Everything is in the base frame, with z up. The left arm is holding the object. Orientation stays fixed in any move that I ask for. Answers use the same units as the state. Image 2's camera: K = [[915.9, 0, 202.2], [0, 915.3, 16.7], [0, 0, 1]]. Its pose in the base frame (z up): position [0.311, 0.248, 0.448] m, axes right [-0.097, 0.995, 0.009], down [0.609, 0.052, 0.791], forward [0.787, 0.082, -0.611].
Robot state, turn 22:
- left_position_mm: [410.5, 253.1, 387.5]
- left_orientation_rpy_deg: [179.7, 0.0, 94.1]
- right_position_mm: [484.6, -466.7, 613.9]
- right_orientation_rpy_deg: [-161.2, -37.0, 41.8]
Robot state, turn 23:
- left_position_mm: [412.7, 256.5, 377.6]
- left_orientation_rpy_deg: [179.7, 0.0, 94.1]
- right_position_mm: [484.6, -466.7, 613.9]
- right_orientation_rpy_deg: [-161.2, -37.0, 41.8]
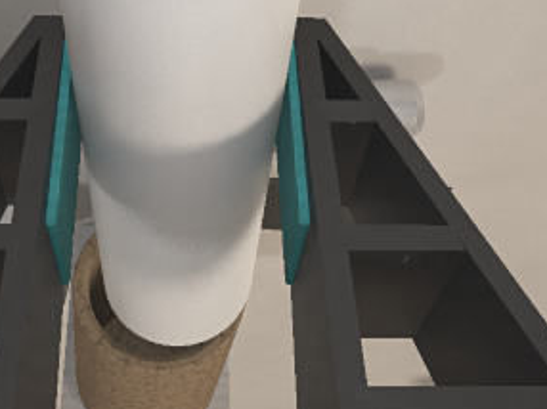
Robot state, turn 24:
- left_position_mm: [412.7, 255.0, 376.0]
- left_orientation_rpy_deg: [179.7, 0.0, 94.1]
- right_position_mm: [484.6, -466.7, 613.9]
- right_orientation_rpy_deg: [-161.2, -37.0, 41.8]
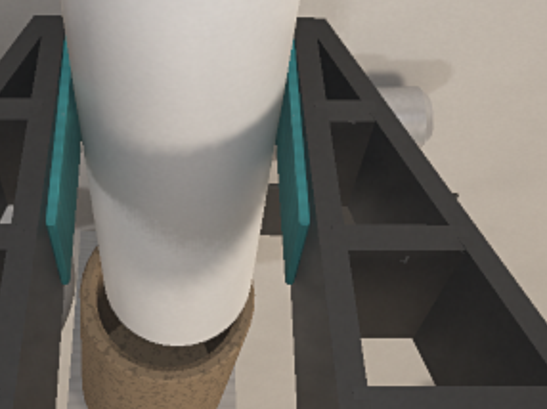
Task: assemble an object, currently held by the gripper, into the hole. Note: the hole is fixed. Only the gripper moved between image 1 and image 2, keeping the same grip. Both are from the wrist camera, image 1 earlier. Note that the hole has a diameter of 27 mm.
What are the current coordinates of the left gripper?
[412.7, 255.0, 376.0]
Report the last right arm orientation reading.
[-161.2, -37.0, 41.8]
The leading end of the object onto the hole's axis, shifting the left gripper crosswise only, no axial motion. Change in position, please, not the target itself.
[0.0, -1.3, 0.3]
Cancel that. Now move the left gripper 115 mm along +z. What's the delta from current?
[0.0, 0.0, 115.0]
